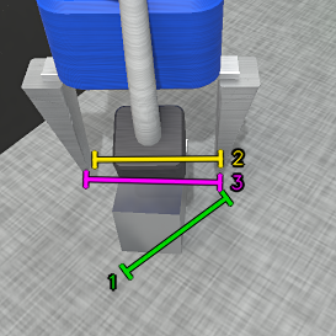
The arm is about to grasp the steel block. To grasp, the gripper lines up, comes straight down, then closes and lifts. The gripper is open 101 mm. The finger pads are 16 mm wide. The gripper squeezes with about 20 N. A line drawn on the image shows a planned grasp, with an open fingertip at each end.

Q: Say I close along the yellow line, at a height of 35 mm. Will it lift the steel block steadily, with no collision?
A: No.
